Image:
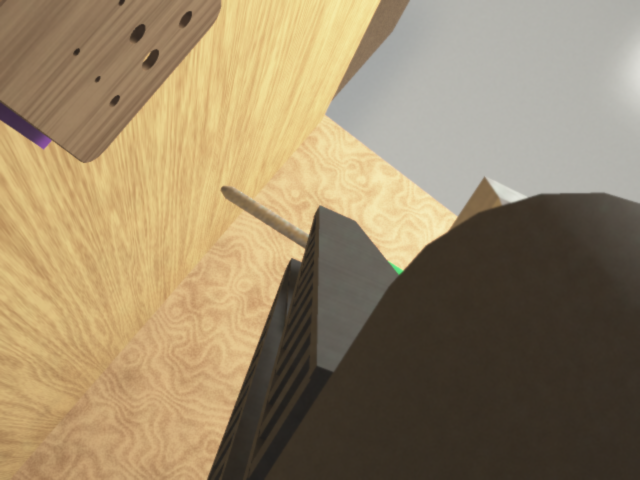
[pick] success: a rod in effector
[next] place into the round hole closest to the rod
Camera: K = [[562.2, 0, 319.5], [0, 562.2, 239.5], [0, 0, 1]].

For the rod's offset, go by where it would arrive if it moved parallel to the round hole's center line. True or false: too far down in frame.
True
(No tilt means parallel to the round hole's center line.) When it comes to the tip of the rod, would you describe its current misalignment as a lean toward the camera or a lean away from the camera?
Away
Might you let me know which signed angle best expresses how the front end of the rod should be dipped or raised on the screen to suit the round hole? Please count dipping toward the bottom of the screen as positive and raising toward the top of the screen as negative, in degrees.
-5.1°
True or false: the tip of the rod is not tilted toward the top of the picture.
True
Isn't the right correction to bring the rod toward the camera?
No
